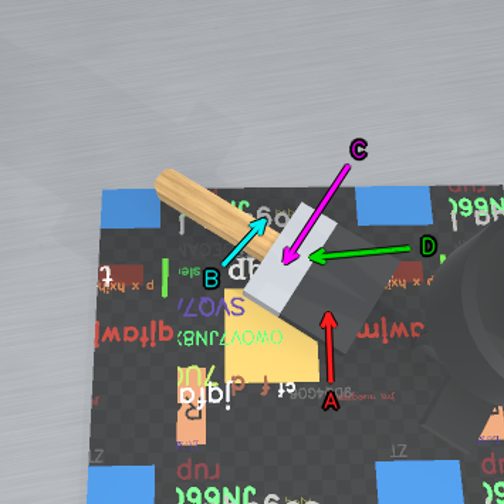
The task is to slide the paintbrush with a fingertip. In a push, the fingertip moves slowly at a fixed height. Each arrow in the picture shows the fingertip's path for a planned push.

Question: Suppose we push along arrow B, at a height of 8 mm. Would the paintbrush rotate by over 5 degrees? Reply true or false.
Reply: true
